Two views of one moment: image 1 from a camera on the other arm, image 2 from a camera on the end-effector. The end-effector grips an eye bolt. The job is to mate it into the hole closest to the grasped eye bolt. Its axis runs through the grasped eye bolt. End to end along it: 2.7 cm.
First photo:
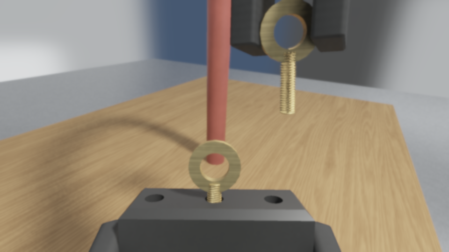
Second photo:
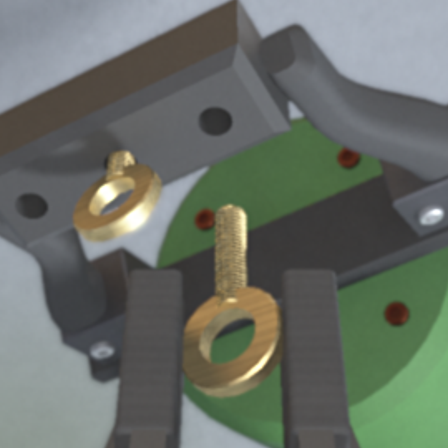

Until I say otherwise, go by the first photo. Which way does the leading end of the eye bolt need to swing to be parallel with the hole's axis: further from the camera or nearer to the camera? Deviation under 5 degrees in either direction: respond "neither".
Nearer
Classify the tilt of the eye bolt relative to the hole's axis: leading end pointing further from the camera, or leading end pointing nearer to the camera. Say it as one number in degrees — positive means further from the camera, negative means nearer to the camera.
12
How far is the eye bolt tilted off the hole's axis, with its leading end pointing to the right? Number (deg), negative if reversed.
2
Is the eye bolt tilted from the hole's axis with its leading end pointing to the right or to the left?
Right
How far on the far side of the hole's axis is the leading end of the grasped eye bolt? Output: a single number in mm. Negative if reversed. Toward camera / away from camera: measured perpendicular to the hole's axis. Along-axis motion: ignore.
0.7
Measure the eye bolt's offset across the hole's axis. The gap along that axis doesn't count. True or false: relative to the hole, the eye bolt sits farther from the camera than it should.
True
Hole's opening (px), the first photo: (273, 199)
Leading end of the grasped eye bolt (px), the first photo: (287, 112)
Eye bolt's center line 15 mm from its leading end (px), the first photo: (288, 53)
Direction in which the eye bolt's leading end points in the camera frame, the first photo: [0.06, 0.95, 0.31]
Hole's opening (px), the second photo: (215, 121)
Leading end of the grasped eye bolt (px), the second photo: (229, 215)
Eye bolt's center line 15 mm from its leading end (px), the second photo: (231, 307)
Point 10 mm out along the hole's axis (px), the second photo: (214, 160)
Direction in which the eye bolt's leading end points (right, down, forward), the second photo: [-0.02, -0.77, 0.63]
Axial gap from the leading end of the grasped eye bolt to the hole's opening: 24.3 mm
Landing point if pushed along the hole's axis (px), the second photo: (230, 114)
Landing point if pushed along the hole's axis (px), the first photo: (282, 199)
